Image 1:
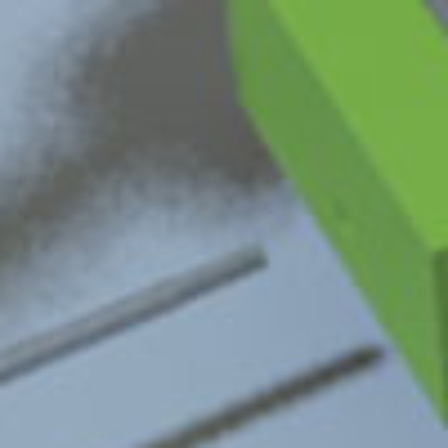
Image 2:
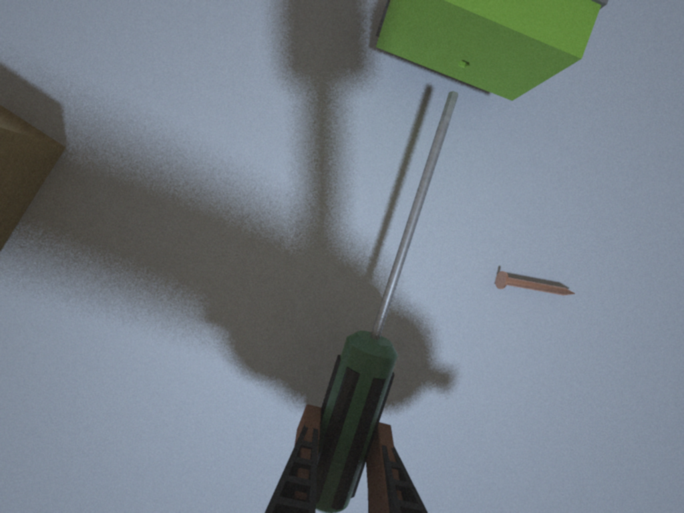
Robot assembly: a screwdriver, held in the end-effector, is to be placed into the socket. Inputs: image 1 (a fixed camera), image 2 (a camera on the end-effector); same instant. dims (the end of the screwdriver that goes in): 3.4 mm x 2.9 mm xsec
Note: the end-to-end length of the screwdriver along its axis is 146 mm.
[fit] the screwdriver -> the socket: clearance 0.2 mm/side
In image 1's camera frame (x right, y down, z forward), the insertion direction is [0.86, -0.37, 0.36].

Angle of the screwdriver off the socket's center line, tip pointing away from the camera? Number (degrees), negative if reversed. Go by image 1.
0.7

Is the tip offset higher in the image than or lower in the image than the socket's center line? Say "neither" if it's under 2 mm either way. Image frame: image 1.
neither

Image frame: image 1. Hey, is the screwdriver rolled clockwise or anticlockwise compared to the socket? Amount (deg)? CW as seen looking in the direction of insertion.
Unclear from this view: somewhere between 11.0° clockwise and 20.0° anticlockwise. I'd look again from closer, or from another side.
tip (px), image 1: (262, 254)
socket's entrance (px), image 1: (342, 219)
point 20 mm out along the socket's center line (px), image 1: (172, 293)
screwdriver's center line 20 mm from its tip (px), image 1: (90, 329)
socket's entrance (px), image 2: (463, 63)
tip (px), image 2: (453, 93)
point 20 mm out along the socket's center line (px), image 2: (443, 125)
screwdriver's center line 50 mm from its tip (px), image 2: (405, 241)
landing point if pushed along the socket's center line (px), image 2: (463, 64)
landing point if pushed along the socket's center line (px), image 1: (342, 220)

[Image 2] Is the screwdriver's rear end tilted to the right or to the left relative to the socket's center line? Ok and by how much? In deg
right, 0.6°
